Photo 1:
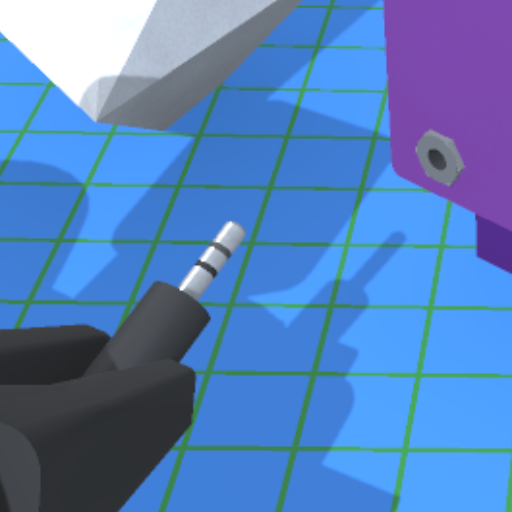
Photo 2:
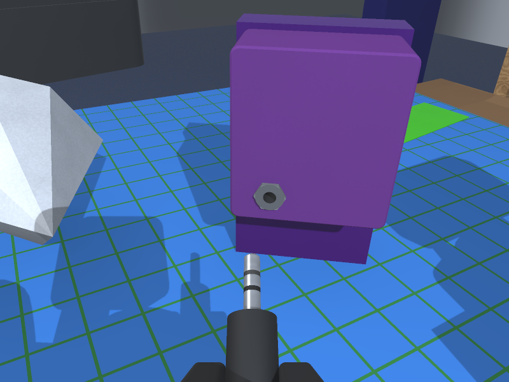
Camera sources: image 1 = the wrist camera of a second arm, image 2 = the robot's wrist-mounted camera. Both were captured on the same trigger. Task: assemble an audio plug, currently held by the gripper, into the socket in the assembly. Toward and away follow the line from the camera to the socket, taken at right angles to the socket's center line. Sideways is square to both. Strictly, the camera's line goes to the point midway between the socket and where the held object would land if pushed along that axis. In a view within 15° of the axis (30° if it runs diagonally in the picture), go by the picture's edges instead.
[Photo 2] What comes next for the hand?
Swing the audio plug's rear end 10° to the left and 21° nearer to the camera, pivoting on its tip. Shift the audio plug 1.8 mm to the right and 11.1 mm further from the camera. Then push it straight in.
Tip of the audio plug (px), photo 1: [237, 226]
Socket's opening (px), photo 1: [437, 159]
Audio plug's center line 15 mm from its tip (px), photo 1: [177, 307]
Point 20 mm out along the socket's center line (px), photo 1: [353, 215]
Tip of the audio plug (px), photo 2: [251, 255]
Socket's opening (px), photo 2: [269, 197]
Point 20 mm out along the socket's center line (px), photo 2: [263, 235]
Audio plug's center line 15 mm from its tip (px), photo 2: [252, 323]
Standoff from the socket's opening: 42.9 mm
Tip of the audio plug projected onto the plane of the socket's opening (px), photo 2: [269, 166]
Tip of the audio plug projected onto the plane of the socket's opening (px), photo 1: [432, 104]
